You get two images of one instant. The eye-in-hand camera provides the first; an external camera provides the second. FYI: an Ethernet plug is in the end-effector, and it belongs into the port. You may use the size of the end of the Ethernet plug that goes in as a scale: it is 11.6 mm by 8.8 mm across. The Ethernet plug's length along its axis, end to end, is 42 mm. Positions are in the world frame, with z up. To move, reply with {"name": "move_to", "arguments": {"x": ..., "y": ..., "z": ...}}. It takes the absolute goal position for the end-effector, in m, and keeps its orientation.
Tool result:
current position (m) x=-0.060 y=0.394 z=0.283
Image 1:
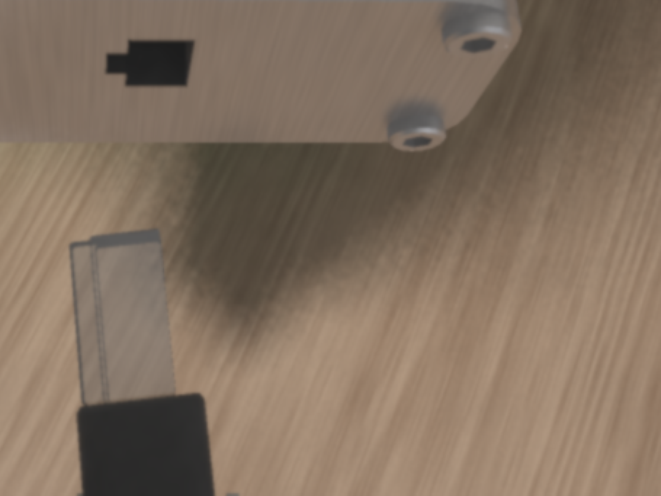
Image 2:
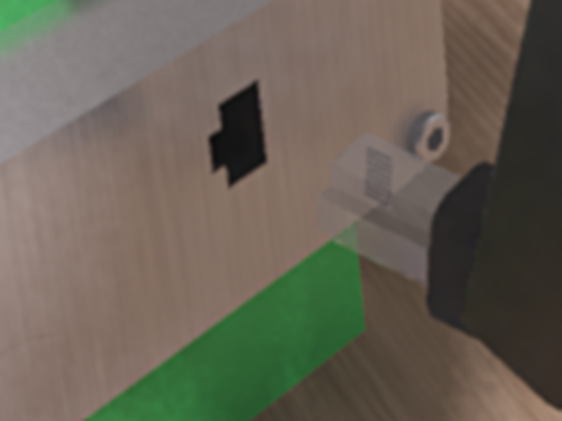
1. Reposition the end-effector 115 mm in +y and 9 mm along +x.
{"name": "move_to", "arguments": {"x": -0.051, "y": 0.509, "z": 0.283}}
